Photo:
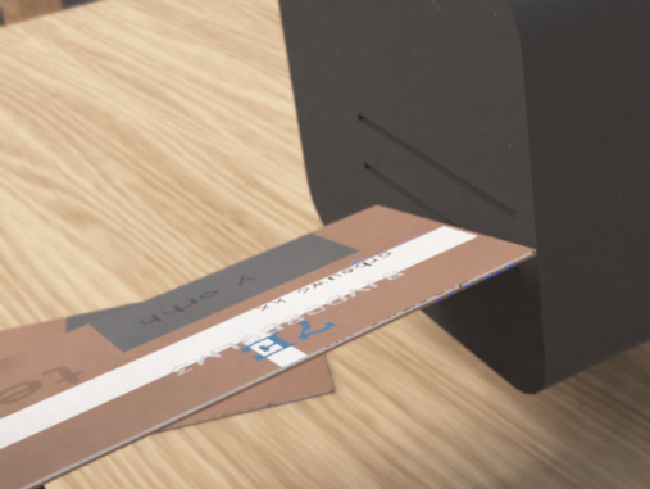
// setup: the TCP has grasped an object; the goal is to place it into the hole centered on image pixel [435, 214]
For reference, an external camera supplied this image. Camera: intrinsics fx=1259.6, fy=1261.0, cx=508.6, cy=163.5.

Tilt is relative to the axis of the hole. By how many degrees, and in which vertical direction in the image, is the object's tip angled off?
3° up

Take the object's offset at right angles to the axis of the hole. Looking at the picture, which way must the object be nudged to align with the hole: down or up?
Up

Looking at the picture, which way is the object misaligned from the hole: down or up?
Down

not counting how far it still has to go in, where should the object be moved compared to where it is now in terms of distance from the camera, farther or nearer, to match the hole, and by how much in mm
farther, 12.9 mm

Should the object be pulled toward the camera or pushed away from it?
pushed

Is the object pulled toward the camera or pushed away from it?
pulled

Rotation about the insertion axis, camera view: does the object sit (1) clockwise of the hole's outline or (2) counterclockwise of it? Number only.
2
